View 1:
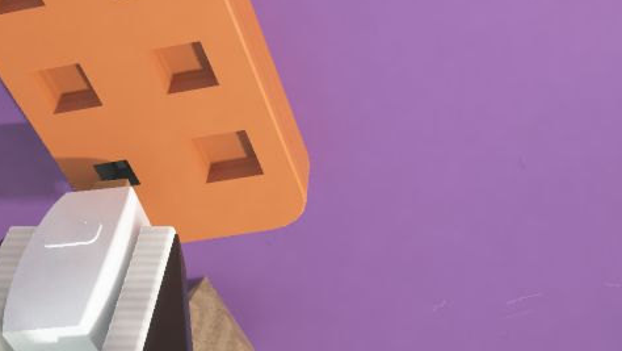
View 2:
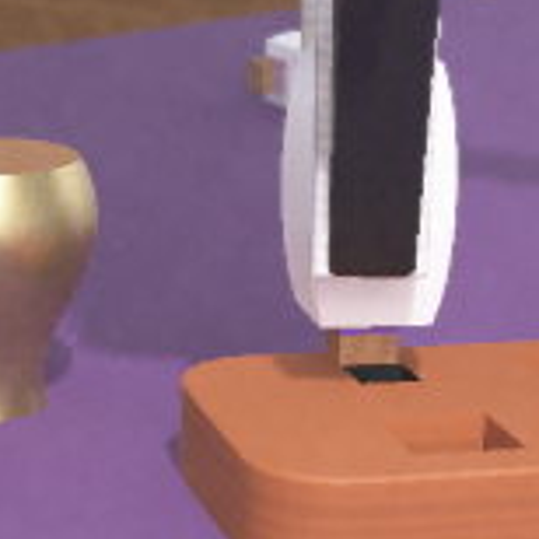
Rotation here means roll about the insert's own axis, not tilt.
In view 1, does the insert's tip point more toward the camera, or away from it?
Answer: Away
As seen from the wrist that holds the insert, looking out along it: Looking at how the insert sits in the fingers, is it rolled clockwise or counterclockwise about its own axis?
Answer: Counterclockwise
